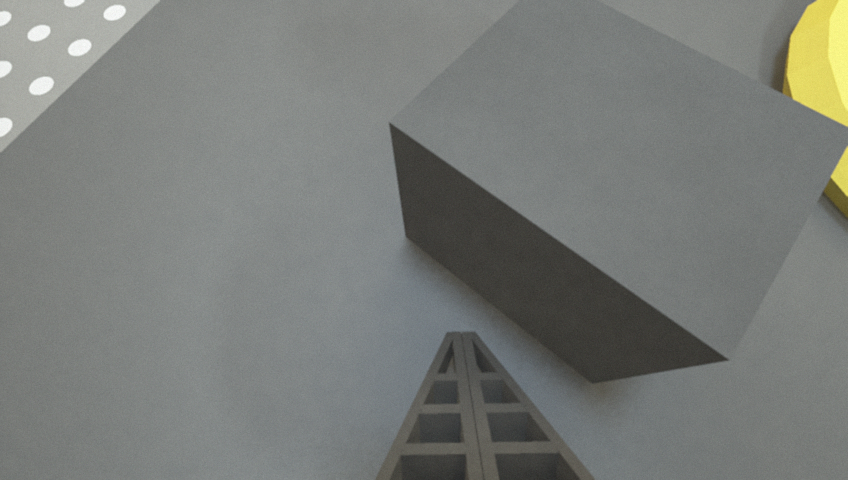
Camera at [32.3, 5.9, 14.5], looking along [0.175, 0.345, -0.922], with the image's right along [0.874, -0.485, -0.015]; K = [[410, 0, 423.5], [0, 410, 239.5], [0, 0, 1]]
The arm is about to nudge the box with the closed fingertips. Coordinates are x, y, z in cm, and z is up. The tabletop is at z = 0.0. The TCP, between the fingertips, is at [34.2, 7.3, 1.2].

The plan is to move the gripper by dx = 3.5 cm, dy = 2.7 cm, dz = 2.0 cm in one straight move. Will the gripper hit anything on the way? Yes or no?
Yes
